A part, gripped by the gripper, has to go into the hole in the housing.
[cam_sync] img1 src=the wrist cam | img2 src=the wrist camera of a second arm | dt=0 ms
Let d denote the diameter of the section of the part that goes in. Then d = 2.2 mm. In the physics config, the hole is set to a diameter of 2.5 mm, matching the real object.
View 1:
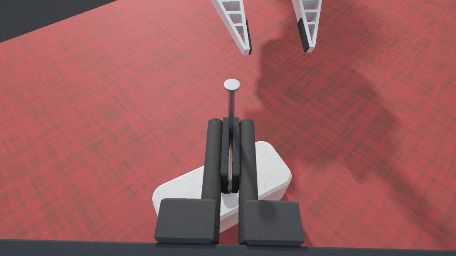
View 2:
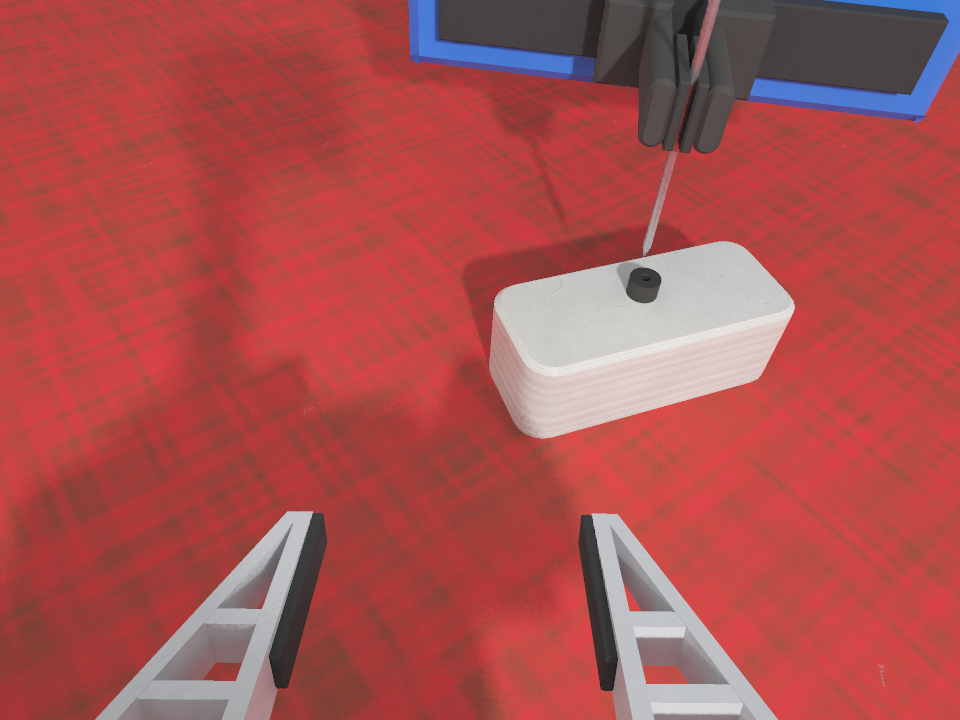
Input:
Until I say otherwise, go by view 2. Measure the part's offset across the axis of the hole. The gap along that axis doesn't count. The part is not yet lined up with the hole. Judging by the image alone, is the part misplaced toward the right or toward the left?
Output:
Toward the left
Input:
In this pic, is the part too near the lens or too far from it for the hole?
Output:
Too far
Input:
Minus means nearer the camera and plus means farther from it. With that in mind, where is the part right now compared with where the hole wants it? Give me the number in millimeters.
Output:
+0.8 mm
